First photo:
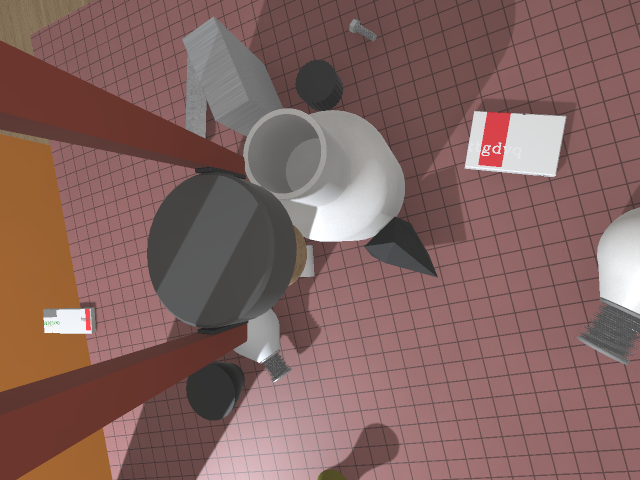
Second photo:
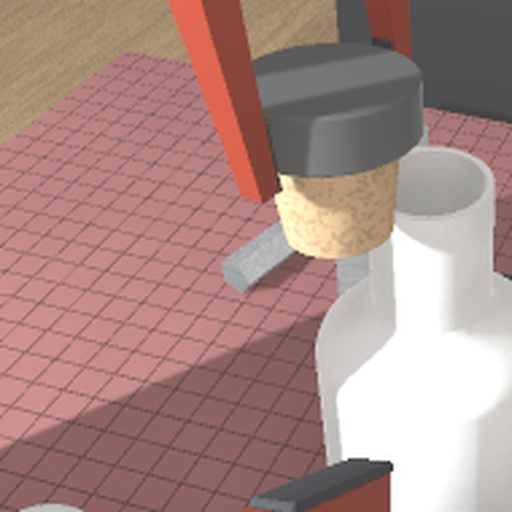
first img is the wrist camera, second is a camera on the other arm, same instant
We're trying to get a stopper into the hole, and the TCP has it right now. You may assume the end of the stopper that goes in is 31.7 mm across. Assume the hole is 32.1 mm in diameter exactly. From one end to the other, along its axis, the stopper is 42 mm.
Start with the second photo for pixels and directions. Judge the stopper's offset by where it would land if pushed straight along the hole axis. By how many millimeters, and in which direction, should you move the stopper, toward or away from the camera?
32.2 mm away from the camera
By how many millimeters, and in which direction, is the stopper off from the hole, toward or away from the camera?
32.2 mm toward the camera
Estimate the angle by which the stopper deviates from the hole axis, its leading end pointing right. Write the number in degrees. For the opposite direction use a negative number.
+1.0
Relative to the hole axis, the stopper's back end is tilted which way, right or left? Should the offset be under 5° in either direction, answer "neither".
neither
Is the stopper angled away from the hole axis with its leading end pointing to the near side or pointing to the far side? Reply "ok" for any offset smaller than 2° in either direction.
near side
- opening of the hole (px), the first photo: (283, 153)
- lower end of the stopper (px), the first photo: (275, 254)
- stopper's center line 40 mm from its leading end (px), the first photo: (207, 249)
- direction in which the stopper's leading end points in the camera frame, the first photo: [0.38, 0.07, 0.92]
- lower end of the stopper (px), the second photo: (340, 229)
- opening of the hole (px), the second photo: (429, 182)
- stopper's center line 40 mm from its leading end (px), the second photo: (326, 83)
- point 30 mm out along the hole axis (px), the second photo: (427, 90)
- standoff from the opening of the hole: 0.98 cm
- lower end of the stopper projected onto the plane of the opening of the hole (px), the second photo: (342, 259)
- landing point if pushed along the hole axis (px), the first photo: (285, 253)
